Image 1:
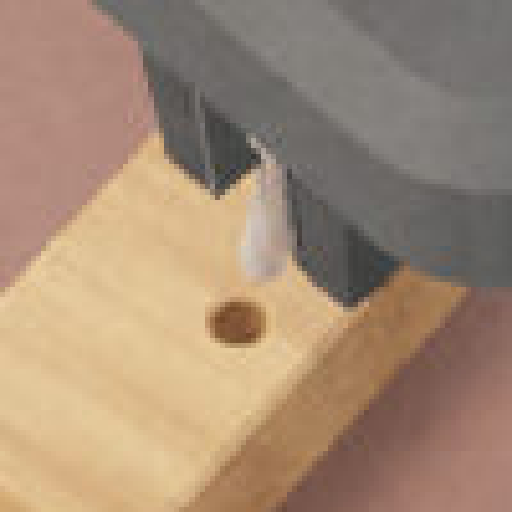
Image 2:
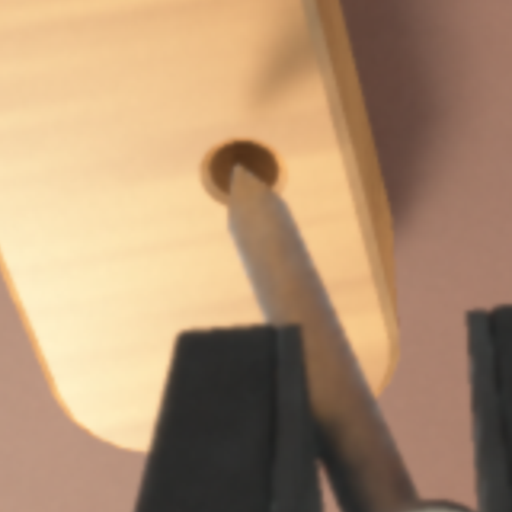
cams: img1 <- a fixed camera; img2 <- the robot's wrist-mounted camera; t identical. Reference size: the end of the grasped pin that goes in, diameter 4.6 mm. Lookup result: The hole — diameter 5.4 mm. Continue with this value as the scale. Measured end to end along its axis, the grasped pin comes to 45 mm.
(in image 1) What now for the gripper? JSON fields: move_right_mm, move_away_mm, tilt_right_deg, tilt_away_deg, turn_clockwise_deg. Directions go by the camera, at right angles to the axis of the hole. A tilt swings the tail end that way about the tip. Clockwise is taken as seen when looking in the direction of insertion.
{"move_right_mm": -2.3, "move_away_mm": -1.6, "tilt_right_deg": -8, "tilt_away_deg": 12, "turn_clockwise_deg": 0}
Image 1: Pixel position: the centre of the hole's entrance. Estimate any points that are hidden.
(240, 319)
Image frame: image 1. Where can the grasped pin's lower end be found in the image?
(257, 282)
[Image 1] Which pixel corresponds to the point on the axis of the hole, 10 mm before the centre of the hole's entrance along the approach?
(231, 265)
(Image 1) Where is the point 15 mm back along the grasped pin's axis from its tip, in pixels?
(270, 228)
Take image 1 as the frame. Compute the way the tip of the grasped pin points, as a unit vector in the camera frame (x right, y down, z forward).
[-0.18, 0.29, 0.94]
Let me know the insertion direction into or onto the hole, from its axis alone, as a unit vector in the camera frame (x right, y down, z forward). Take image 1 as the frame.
[-0.01, 0.47, 0.88]
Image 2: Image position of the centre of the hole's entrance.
(243, 174)
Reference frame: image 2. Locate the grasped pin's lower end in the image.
(237, 169)
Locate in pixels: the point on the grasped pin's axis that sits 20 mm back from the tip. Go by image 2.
(302, 322)
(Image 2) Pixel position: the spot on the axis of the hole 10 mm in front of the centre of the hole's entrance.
(238, 247)
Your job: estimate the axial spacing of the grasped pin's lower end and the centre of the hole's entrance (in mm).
3.6
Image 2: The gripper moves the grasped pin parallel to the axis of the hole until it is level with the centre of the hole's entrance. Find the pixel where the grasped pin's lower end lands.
(239, 144)
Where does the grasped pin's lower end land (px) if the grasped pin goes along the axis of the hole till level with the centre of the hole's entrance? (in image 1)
(260, 301)
